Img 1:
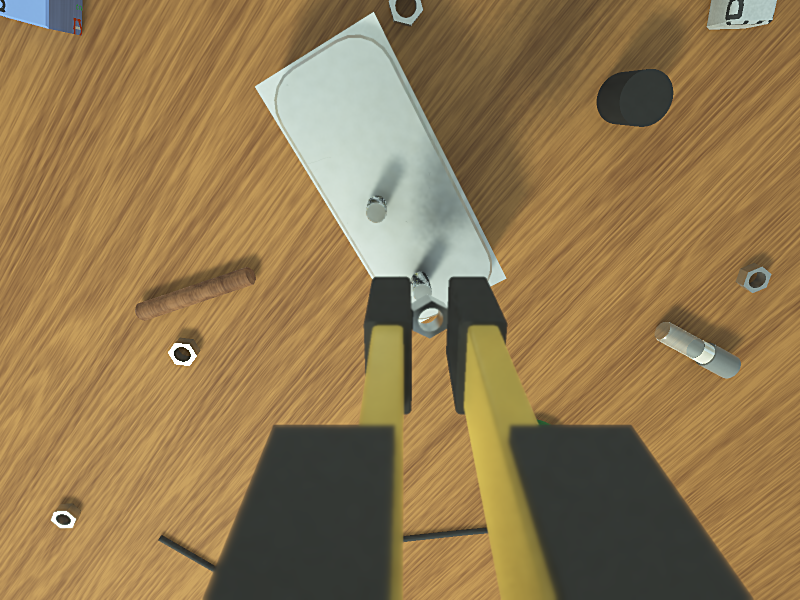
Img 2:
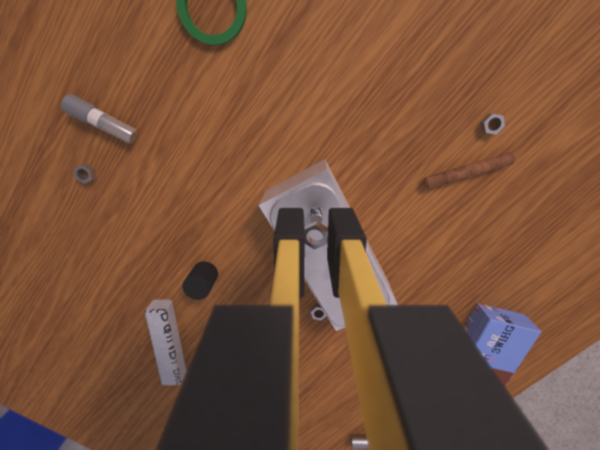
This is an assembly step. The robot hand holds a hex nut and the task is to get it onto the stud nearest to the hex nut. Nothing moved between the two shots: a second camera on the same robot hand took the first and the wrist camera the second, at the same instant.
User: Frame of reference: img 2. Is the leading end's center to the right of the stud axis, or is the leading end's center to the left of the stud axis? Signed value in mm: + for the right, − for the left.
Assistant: 0

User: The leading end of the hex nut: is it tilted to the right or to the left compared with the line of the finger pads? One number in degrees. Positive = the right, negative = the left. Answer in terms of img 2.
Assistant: 11

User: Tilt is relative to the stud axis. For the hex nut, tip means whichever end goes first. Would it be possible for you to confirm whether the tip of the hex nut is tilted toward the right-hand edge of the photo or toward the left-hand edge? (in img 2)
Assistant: It is tilted toward the right-hand edge.

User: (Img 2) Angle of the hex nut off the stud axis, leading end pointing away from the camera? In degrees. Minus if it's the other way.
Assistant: 2

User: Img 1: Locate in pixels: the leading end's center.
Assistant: (426, 312)

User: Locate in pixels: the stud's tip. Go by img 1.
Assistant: (422, 293)

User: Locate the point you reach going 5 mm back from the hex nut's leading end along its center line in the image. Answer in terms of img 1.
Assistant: (430, 319)

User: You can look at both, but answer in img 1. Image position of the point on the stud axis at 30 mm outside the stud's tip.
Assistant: (430, 336)

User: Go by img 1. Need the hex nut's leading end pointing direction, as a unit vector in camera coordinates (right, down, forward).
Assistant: [-0.20, -0.39, 0.90]

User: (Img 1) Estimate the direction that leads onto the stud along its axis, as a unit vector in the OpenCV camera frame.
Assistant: [-0.04, -0.37, 0.93]

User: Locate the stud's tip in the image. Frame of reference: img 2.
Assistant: (316, 220)

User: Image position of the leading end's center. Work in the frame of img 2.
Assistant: (316, 232)

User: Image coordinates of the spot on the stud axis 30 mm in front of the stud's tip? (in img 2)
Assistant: (317, 248)

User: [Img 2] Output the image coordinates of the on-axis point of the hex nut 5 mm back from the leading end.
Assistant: (314, 237)

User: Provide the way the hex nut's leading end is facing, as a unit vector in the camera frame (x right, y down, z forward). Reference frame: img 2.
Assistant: [0.20, -0.34, 0.92]

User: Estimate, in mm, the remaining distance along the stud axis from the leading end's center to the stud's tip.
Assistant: 15 mm

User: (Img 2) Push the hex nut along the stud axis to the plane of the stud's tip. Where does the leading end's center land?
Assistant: (316, 220)

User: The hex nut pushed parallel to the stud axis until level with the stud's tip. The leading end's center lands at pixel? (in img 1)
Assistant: (422, 292)
